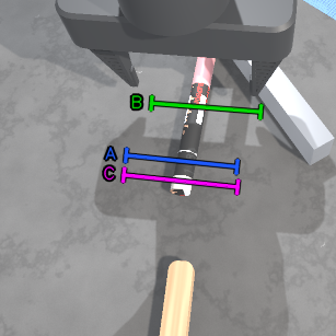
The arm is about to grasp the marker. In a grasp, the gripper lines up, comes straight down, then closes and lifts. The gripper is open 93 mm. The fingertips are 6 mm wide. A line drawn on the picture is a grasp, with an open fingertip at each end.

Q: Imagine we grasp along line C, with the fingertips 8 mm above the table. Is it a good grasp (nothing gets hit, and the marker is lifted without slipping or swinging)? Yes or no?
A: Yes
